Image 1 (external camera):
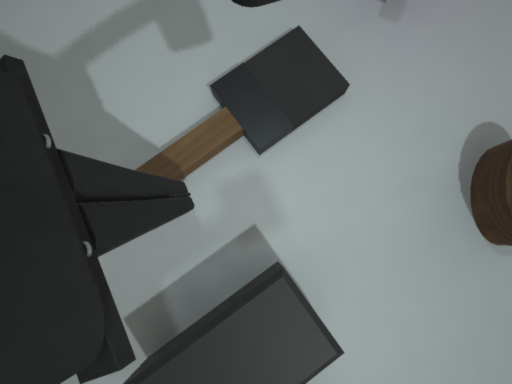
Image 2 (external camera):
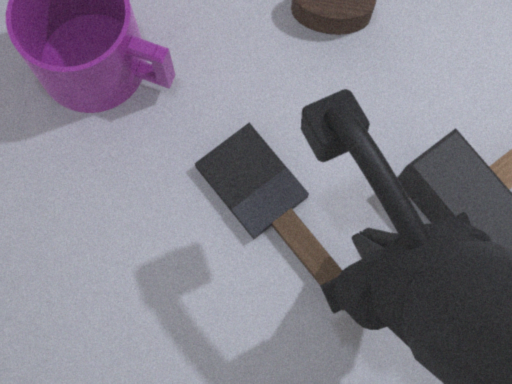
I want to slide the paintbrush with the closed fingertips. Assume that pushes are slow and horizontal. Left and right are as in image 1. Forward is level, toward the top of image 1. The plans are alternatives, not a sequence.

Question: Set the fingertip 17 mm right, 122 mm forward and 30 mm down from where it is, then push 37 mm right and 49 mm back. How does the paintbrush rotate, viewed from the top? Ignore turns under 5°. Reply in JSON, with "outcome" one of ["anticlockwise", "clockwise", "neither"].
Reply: {"outcome": "clockwise"}

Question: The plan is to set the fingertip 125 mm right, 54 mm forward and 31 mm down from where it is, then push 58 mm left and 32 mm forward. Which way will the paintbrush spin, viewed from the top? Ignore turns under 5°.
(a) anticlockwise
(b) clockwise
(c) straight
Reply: a

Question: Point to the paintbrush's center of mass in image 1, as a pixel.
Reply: (246, 113)

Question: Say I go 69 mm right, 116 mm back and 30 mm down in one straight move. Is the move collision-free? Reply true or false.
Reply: false

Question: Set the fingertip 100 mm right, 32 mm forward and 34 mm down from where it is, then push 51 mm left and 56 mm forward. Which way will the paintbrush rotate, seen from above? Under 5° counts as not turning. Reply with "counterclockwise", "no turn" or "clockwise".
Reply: counterclockwise

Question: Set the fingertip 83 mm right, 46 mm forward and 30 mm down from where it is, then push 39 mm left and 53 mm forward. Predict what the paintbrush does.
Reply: It slides, and turns counterclockwise by about 35° (seen from above).

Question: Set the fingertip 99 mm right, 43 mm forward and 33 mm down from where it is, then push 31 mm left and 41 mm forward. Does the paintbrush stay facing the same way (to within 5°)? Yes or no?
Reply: No

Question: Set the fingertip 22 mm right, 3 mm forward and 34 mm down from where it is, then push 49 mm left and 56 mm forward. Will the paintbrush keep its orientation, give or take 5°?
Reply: No.

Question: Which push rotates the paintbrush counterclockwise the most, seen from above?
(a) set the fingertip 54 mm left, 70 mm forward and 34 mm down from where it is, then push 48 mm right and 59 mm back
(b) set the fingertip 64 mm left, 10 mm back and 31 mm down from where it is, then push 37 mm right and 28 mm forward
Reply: (a)

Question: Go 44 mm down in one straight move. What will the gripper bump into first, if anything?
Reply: The table

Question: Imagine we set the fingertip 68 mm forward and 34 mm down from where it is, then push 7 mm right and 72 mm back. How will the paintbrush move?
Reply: It slides, and turns counterclockwise by about 30° (seen from above).
